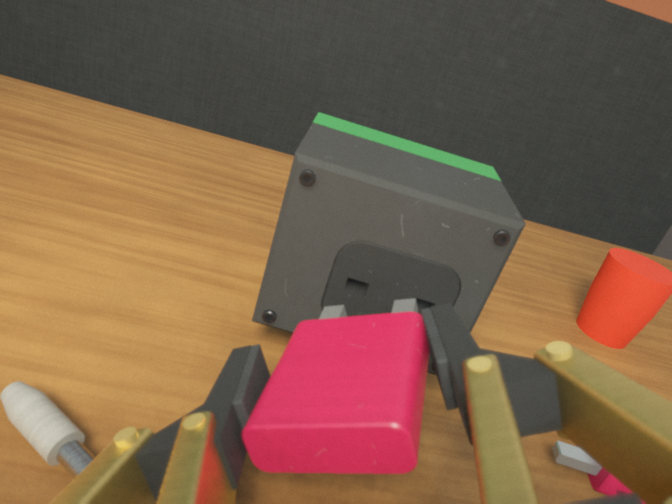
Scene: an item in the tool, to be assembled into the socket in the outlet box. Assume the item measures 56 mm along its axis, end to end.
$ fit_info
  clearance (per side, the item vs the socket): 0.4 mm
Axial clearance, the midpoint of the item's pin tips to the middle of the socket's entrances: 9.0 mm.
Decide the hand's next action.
Swing the item's rear end 8° right, pivoting on its tip. Twist it 30° clockwise, as seen from its rear end. Shift the item 6 mm right and 1 mm away from the camera. Then guide it straight in.
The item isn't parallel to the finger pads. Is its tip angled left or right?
Right
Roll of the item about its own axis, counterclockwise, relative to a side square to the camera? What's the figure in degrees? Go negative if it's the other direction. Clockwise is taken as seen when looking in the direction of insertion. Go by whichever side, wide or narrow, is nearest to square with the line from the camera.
+27
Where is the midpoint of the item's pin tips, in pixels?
(370, 307)
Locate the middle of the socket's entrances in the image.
(389, 296)
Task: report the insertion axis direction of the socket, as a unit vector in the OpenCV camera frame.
[0.09, -0.44, 0.89]
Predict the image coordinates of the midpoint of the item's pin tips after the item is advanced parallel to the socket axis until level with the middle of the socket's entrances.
(371, 292)
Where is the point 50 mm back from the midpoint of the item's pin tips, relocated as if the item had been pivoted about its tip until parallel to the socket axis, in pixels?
(362, 431)
